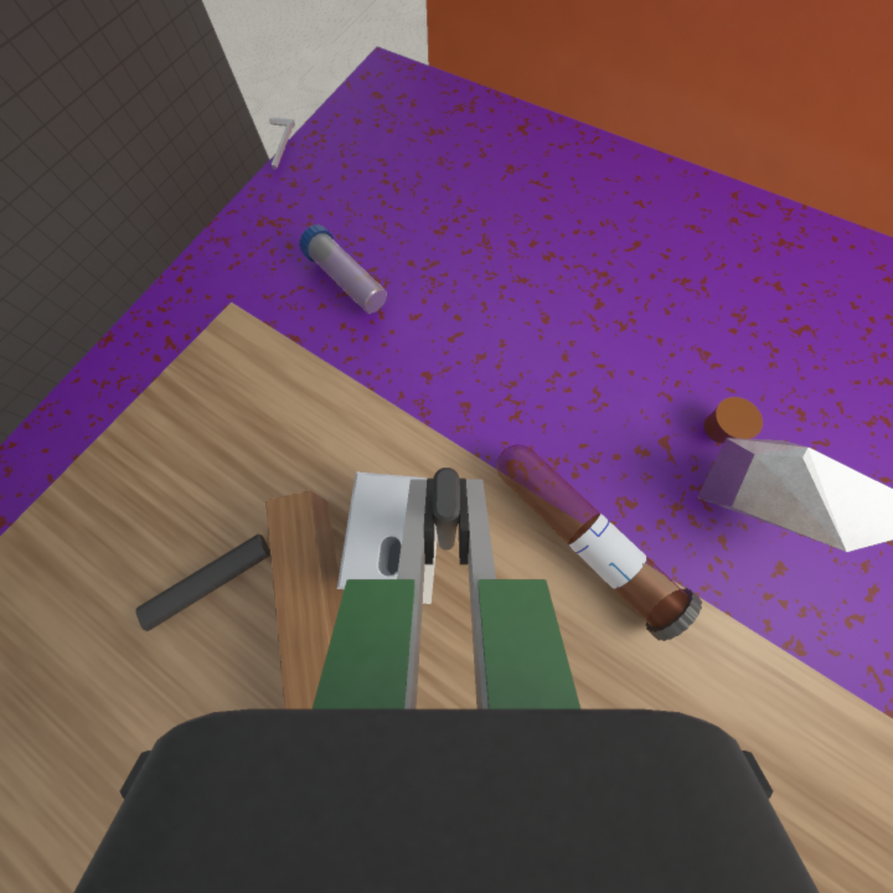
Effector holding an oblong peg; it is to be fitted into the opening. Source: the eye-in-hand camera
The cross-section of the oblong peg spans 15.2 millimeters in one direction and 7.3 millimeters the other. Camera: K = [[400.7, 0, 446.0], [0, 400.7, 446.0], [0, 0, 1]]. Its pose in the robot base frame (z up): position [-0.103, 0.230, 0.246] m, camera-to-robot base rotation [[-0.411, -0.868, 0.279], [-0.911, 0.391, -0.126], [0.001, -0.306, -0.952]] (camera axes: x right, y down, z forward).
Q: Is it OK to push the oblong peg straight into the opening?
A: No. Swing the oblong peg's tail end 2° toward the bottom of the picture, pivoting on its tip. Turn it 5° clockwise, as seen from its tail end. Shift the oblong peg 25.7 mm to the left and 9.6 mm toward the bottom of the picture. Then slide it straight in.
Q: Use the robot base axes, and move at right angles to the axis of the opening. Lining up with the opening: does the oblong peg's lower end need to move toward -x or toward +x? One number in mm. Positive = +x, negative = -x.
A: 1.8
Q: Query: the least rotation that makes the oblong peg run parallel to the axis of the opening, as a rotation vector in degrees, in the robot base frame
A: [-1, -2, 0]
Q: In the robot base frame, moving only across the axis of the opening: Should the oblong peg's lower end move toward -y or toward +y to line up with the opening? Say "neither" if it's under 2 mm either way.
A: +y
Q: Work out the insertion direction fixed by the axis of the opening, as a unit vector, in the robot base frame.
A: [0.00, 0.00, -1.00]
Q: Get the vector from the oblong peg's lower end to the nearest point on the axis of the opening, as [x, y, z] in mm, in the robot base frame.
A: [1.8, 27.3, 0.0]
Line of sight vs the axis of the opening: 8°
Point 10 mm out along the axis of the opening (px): [386, 554]
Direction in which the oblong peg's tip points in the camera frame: [0.00, 0.35, 0.94]
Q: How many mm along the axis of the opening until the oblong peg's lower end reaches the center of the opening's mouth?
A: Unclear when looking along the axis: about 2 to 22 mm. A look from the side would help.
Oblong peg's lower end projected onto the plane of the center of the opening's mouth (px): [446, 534]
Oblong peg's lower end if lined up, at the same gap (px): [388, 555]
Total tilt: 2°
